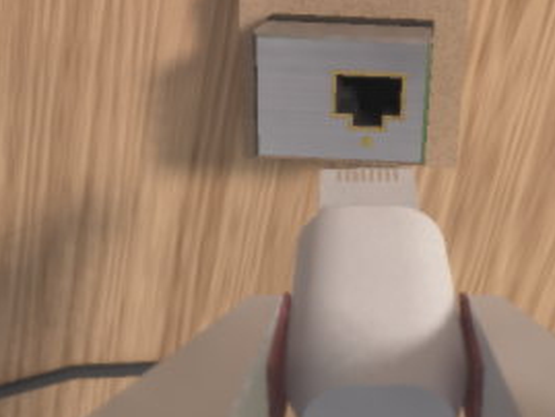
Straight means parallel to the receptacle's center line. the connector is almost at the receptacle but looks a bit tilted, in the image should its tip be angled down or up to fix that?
its tip should be angled down.

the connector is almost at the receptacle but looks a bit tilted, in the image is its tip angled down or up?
its tip is angled up.

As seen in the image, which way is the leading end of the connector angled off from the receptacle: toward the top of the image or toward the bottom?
top

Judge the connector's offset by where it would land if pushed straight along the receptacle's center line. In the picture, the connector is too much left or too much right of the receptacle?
Too much right

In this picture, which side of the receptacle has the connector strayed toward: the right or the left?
It has strayed toward the right.

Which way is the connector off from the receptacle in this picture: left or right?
right

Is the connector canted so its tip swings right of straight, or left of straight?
Left

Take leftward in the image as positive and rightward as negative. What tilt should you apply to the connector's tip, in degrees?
-4°

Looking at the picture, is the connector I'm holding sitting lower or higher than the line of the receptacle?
lower

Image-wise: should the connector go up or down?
Up

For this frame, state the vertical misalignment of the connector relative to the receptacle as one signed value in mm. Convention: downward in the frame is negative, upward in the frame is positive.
-2.1 mm
